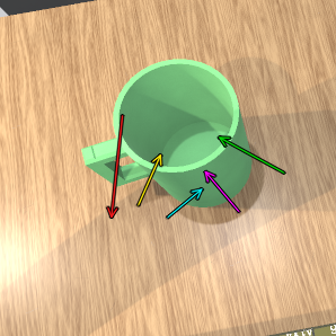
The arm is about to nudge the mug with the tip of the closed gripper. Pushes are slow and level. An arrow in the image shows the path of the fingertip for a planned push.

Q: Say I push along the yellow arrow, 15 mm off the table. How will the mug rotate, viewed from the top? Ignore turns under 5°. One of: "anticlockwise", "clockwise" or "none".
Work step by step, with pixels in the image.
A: The push goes from (138, 205) to (160, 155).
In the image, it goes mostly up.
The center of mass is at (187, 148). Projected to the push's height, it's at (193, 157).
The push's line passes left of the center of mass.
Pushing up, left of the center of mass, turns it clockwise.
Answer: clockwise
